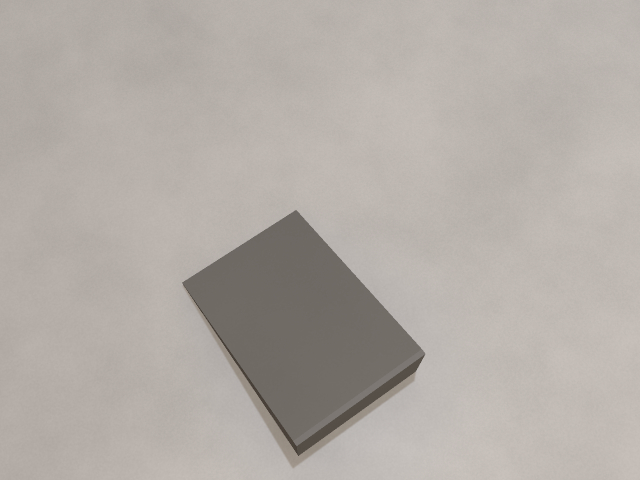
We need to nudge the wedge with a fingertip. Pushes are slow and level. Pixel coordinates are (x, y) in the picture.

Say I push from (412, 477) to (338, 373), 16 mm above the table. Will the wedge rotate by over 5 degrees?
No.
